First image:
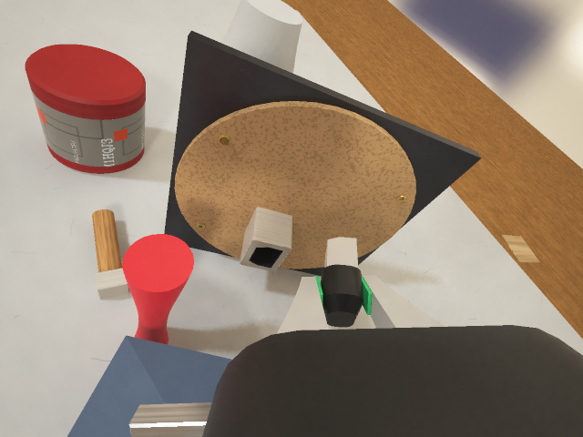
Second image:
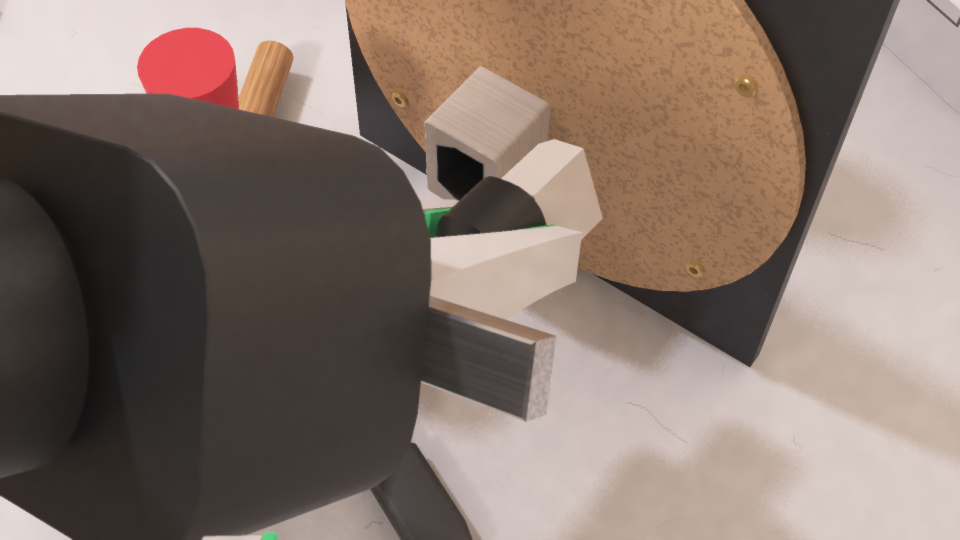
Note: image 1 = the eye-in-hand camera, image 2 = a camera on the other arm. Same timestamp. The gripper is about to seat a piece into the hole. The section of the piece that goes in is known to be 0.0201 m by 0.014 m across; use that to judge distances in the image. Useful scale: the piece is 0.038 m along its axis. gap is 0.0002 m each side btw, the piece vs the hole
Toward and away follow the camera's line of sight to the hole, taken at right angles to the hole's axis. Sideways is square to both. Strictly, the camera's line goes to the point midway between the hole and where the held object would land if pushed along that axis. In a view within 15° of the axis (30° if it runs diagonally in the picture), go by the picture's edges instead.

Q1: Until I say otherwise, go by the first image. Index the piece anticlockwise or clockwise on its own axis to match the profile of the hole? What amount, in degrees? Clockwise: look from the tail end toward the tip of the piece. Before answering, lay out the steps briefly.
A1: Across its tip, its midline runs from (326, 247) to (353, 249)
Matched to the hole, that would run from (327, 244) to (351, 252)
So it's rolled about 22° anticlockwise
Answer: clockwise, 22 degrees

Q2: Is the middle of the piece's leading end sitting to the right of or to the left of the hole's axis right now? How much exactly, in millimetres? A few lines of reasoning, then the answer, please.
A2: Tip at (339, 248), hole at (264, 257)
Gap along the axis ≈ 2.0 mm
Pushed straight in, it lands at (339, 245)
Its miss has a component of 74.4 px to the right
Scale that way ≈ 1.84 px/mm
Offset = 74.4 / 1.84 = 40.4 mm
Answer: right, 40.4 mm

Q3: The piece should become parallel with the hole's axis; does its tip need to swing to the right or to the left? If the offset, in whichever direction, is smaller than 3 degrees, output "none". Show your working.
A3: Tip at (339, 248)
30 mm back along its center line: (340, 302)
If it were straight, that would be at (344, 303)
The difference has a component of 4.6 px to the left
At about 2.2 px/mm, that's 4.6 / 2.2 = 2.1 mm
Its tail end leans asin(2.1 / 30) = 4° that way, so its tip points to the right
Answer: left

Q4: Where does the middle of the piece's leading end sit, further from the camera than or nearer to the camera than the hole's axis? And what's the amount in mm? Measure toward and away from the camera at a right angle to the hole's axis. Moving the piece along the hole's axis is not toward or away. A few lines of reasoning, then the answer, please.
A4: The first image: tip at (339, 248), hole at (264, 257)
The second image: tip at (570, 175), hole at (460, 176)
Let g be the gap along the axis, d the offset away from the first image's camera, and s the offset to the right in the first image
s ≈ 40.4 mm
In the first image it looks -7.5 mm out along the axis: 0.85 g + 0.51 d - 0.07 s = -7.5
In the second image it looks 17.6 mm across the axis (right is positive): 0.75 d + 0.66 s = 17.6
Solving: g = 1.8 mm, d = -12.1 mm
Answer: nearer, 12.1 mm

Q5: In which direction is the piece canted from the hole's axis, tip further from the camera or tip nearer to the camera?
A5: further

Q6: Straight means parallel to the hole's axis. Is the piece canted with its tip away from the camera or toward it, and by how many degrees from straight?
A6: Tip away from the camera, 2°

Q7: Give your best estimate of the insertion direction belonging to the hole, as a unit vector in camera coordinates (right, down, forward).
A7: [0.01, -0.77, 0.64]

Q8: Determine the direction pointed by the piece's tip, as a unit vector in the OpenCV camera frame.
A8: [0.08, -0.75, 0.66]

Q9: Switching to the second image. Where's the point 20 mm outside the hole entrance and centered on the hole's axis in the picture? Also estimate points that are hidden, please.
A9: (410, 228)

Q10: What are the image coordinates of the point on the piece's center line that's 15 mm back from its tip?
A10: (527, 216)

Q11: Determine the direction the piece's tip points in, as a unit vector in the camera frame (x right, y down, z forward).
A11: [0.65, -0.63, 0.43]

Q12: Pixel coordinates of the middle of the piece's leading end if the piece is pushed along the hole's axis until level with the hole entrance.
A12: (575, 169)
